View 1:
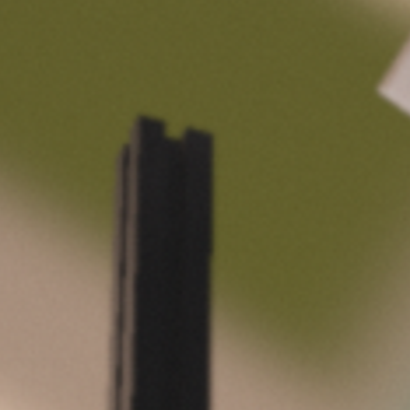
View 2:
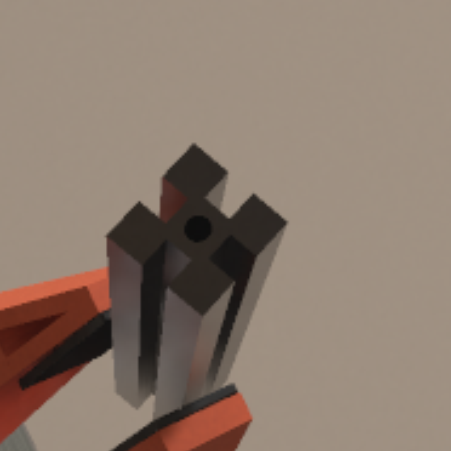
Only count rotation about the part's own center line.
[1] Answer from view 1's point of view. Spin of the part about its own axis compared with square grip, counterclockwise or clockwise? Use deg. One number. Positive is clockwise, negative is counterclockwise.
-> +22
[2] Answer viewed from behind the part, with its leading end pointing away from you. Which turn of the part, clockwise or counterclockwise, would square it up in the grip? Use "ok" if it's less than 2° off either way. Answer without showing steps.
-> counterclockwise
